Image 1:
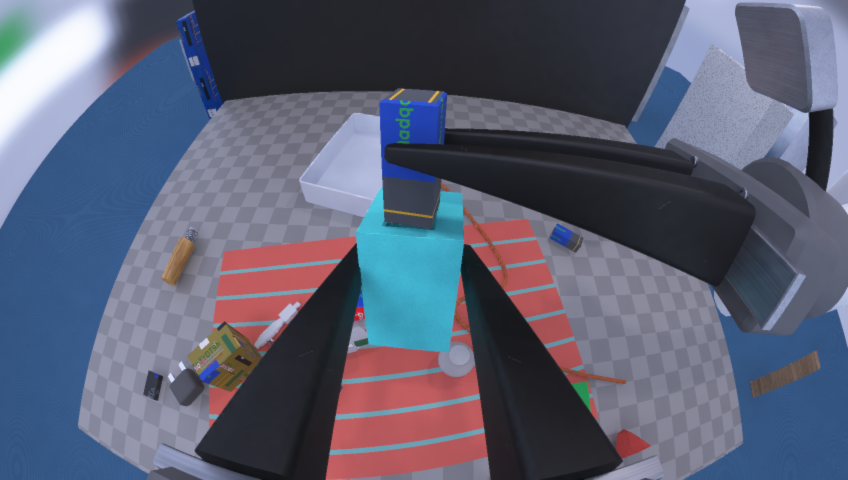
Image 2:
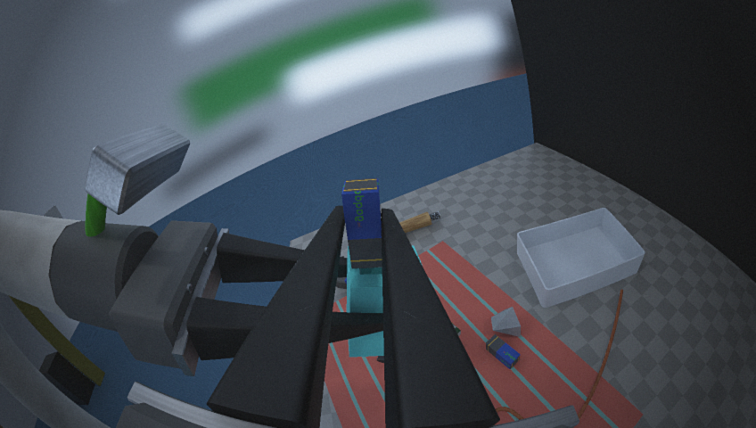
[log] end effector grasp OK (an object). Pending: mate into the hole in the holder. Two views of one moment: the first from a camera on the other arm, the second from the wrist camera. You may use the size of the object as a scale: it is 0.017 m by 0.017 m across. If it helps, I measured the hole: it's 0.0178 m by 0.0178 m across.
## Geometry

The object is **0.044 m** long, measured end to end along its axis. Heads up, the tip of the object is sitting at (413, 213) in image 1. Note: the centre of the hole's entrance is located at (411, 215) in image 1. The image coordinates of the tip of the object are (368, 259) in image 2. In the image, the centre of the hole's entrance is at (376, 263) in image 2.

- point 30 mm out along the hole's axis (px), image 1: (413, 140)
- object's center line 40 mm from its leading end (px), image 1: (415, 107)
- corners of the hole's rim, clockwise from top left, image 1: (393, 204), (435, 207), (432, 228), (384, 225)
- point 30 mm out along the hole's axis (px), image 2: (380, 216)
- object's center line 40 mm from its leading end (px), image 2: (361, 192)
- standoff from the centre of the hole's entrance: 3.6 mm
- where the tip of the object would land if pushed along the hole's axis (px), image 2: (367, 264)
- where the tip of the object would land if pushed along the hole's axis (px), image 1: (413, 221)
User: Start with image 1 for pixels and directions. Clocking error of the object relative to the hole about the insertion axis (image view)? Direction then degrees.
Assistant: CW 6.3 deg
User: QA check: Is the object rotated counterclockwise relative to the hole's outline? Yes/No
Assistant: No
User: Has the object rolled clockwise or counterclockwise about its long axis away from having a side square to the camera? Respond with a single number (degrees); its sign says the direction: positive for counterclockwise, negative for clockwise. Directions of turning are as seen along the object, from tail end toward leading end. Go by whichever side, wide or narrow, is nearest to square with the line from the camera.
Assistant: -13.0
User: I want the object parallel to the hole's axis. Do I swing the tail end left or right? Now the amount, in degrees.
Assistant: right, 0.5 degrees
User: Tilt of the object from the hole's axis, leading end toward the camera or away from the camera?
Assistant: away
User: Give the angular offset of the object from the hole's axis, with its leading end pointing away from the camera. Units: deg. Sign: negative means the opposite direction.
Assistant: 8.0
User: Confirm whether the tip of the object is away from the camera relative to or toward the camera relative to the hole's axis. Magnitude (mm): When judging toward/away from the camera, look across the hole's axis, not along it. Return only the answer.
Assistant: toward, 5.1 mm
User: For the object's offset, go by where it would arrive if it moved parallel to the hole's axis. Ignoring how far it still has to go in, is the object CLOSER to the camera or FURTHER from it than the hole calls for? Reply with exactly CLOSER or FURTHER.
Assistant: CLOSER
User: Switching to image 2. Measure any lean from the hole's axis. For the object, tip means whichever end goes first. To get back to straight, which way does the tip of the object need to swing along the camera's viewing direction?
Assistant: Toward the camera
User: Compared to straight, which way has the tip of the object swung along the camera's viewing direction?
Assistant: Away from the camera
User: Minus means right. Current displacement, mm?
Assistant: 4.7 mm
